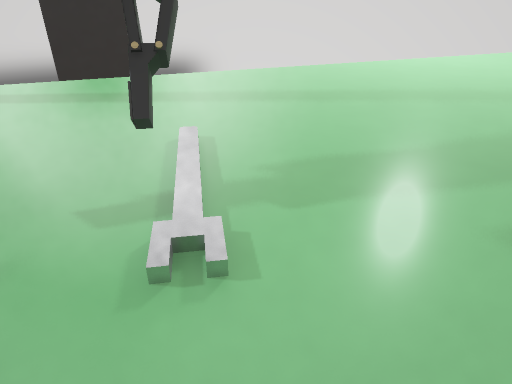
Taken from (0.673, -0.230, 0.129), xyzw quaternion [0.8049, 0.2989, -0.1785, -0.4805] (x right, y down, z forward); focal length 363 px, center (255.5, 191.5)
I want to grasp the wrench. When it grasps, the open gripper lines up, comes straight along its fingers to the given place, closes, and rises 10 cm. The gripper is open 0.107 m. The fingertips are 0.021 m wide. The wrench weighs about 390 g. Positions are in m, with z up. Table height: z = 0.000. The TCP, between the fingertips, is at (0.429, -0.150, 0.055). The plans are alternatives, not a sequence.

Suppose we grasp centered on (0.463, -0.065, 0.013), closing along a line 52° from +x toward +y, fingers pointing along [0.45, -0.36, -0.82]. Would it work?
Yes.

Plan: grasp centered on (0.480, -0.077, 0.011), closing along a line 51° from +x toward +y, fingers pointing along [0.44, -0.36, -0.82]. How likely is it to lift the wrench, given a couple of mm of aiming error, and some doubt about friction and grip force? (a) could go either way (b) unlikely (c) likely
c

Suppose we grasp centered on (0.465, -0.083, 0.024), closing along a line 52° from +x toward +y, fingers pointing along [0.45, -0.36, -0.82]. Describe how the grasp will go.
The fingers miss it, and close on air.

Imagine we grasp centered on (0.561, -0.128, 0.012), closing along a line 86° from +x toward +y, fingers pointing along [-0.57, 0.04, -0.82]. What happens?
It slips out of the fingers as they lift.

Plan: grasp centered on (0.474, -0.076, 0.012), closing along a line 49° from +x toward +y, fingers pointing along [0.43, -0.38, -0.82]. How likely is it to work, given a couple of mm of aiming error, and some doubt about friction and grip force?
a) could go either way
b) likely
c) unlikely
b
